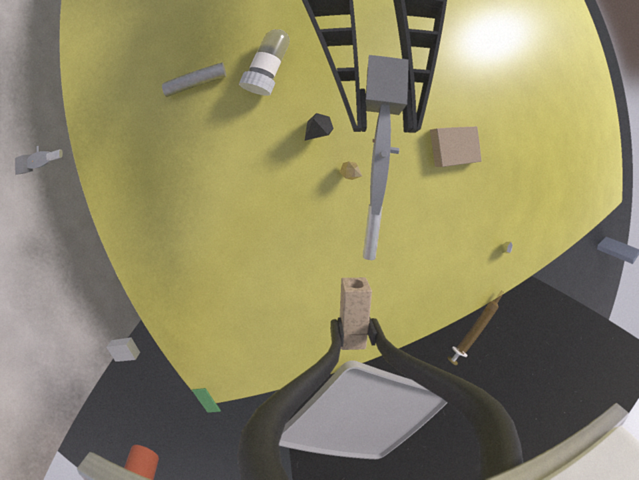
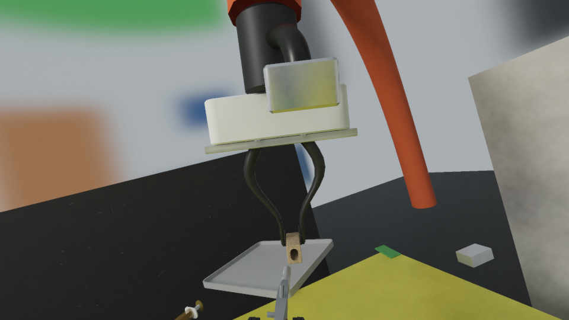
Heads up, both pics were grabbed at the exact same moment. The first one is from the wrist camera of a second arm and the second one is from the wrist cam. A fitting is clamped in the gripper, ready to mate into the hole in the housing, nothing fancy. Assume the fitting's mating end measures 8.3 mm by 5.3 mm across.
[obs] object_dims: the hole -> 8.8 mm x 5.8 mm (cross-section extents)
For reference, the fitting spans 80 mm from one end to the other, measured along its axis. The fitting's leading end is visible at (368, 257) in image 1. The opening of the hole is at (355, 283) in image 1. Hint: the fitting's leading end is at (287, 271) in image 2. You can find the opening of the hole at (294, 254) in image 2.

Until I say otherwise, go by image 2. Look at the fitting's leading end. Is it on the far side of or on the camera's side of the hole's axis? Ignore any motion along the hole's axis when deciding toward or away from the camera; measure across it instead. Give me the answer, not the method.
Far side
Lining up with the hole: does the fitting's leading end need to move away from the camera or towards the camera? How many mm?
Towards, 7.8 mm
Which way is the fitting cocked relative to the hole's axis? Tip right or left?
Right
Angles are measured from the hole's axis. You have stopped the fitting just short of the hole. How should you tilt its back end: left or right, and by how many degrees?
Right, 4°
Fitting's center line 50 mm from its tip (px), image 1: (382, 134)
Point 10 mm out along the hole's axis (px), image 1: (357, 259)
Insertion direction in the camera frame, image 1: [-0.01, 0.97, 0.24]
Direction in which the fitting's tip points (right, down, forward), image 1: [-0.08, 0.97, 0.25]
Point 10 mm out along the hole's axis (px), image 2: (294, 260)
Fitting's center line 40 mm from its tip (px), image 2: (281, 309)
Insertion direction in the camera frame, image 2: [0.01, -0.03, 1.00]
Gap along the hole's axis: 8.7 mm
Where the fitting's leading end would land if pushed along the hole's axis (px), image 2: (287, 265)
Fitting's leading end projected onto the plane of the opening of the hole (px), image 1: (367, 276)
